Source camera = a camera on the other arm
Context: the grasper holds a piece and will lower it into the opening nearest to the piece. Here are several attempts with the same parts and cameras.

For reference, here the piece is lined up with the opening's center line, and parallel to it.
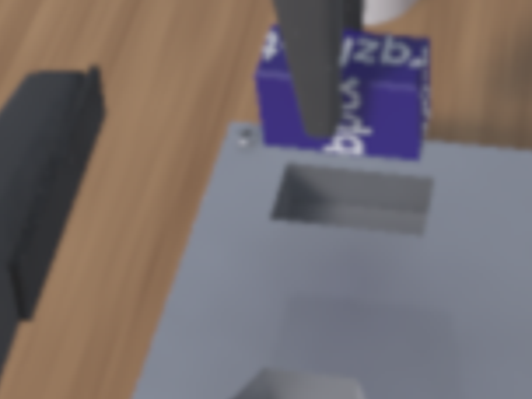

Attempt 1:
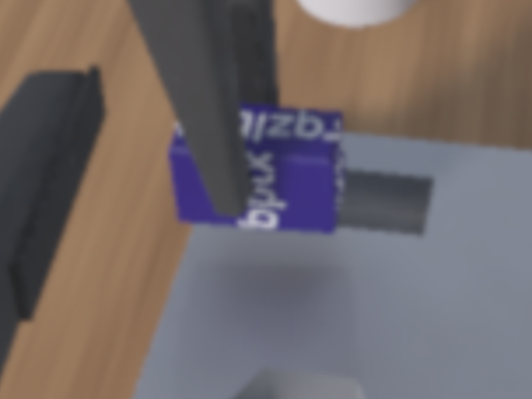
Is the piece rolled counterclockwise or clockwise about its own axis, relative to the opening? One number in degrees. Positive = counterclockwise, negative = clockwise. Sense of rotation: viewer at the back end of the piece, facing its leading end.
3
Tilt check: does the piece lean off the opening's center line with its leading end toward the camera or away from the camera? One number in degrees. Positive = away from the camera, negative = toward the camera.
-3
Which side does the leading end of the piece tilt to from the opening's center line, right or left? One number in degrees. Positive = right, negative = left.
-2
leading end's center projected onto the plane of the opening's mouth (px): [267, 234]
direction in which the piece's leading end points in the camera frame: [-0.01, 0.75, 0.66]

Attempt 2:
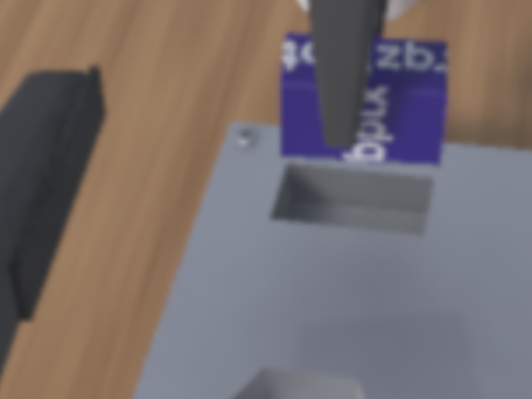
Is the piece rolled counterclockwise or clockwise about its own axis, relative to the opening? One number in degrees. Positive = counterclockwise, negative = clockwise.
8
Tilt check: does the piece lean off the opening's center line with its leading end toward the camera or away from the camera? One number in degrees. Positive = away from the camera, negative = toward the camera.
1
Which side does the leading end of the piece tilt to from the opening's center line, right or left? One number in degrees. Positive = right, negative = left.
-4
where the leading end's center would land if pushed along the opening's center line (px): [366, 207]
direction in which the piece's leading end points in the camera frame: [-0.06, 0.70, 0.71]
